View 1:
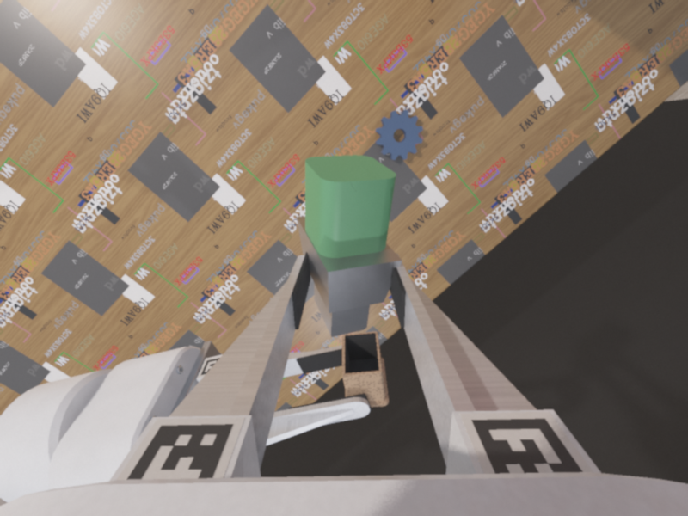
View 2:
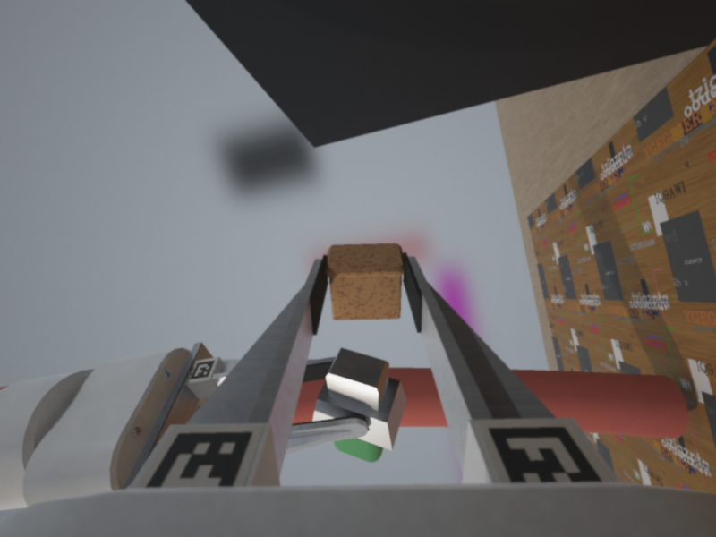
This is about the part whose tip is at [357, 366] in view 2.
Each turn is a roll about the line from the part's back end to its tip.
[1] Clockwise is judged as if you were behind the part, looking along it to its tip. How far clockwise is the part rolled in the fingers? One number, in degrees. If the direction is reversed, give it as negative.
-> -20
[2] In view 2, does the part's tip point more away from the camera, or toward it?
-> Toward
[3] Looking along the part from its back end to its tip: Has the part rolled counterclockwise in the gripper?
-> Yes
